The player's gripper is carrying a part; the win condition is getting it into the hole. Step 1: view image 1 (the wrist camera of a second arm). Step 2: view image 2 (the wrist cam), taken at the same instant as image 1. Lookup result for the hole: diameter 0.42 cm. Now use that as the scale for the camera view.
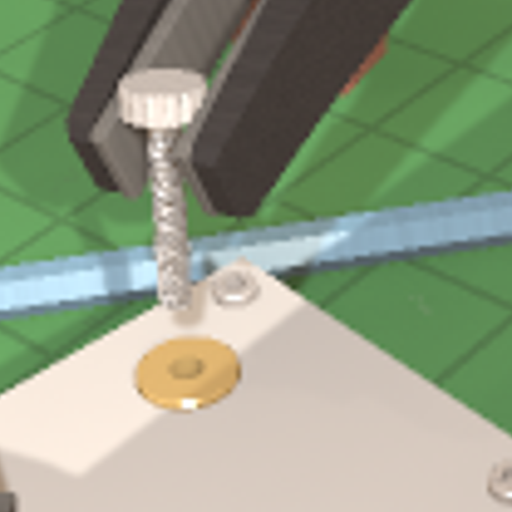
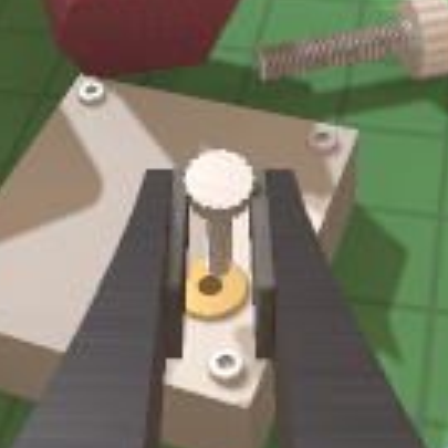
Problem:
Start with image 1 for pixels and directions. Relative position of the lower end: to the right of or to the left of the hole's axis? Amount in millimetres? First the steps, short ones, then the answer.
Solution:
Lower end at (175, 303), hole at (186, 368)
Gap along the axis ≈ 7.6 mm
Pushed straight in, it lands at (183, 352)
Its miss has a component of 1.5 px to the left
Scale that way ≈ 8.3 px/mm
Offset = 1.5 / 8.3 = 0.2 mm
Answer: 0.2 mm left
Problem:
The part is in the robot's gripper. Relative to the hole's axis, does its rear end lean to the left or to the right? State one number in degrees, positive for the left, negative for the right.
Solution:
-5
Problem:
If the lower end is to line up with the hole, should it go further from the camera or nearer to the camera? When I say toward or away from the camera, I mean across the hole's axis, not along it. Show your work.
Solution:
Image 1: lower end at (175, 303), hole at (186, 368)
Image 2: lower end at (218, 266), hole at (210, 285)
Let g be the gap along the axis, d the offset away from image 1's camera, and s the offset to the right in image 1
s ≈ -0.2 mm
In image 1 it looks 7.7 mm out along the axis: 0.77 g + 0.64 d = 7.7
In image 2 it looks 2.8 mm out along the axis: 0.62 g - 0.67 d - 0.42 s = 2.8
Solving: g = 7.6 mm, d = 2.9 mm
Answer: nearer
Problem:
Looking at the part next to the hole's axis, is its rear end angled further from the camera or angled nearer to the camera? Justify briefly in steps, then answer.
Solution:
Lower end at (175, 303)
20 mm back along its center line: (165, 141)
If it were straight, that would be at (153, 160)
The difference has a component of 21.2 px further from the camera
At about 5.01 px/mm, that's 21.2 / 5.01 = 4.2 mm
Its rear end leans asin(4.2 / 20) = 12° that way, so its lower end points nearer to the camera
Answer: further
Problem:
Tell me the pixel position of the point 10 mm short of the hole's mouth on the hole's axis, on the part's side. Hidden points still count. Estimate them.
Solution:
(176, 302)
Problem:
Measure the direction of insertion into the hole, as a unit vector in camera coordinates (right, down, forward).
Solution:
[0.11, 0.70, 0.70]
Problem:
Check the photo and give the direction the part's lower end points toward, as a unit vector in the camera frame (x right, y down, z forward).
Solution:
[0.04, 0.84, 0.53]
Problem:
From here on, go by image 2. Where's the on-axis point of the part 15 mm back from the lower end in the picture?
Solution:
(219, 220)
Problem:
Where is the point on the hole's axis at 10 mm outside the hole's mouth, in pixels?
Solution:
(205, 246)
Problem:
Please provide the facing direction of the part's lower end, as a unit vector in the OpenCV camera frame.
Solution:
[0.04, 0.53, 0.85]
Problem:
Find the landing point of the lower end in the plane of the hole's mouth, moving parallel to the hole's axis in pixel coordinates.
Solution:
(221, 295)
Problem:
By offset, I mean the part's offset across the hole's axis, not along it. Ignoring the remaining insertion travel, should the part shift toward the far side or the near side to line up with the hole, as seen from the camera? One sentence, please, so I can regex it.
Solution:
It should shift toward the far side.
